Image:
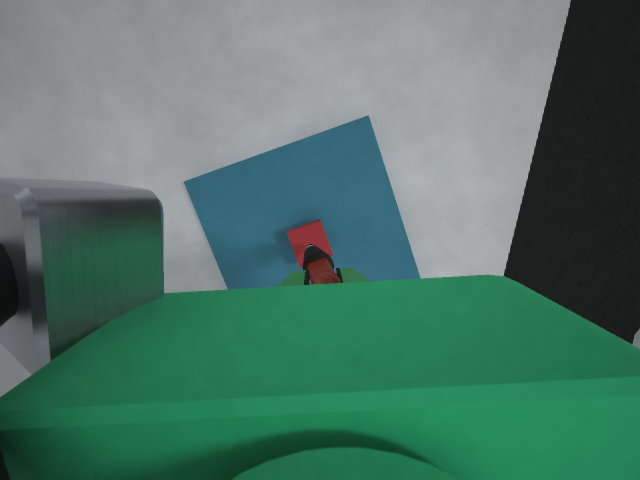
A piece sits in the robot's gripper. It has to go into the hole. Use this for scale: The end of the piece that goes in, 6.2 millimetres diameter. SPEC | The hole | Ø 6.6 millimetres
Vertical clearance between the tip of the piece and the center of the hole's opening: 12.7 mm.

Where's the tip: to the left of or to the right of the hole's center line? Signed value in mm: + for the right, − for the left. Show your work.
Tip at (310,249), hole at (310,248)
Gap along the axis ≈ 12.7 mm
Pushed straight in, it lands at (310,246)
Its miss has a component of 0.3 px to the left
Scale that way ≈ 1.42 px/mm
Offset = 0.3 / 1.42 = 0.2 mm
Answer: -0.2

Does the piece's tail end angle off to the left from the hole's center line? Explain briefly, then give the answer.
Tip at (310,249)
50 mm back along its center line: (320,270)
If it were straight, that would be at (313,264)
The difference has a component of 7.0 px to the right
At about 1.99 px/mm, that's 7.0 / 1.99 = 3.5 mm
Its tail end leans asin(3.5 / 50) = 4° that way, so its tip points to the left
Answer: no

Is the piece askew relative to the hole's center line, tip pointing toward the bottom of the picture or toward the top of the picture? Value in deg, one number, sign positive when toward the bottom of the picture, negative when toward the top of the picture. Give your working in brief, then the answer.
Tip at (310,249)
50 mm back along its center line: (320,270)
If it were straight, that would be at (313,264)
The difference has a component of 6.2 px toward the bottom of the picture
At about 1.96 px/mm, that's 6.2 / 1.96 = 3.2 mm
Its tail end leans asin(3.2 / 50) = 4° that way, so its tip points toward the top of the picture
Answer: -4

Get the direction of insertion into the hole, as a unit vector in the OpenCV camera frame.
[-0.05, -0.12, 0.99]

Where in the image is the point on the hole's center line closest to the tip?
(311,251)
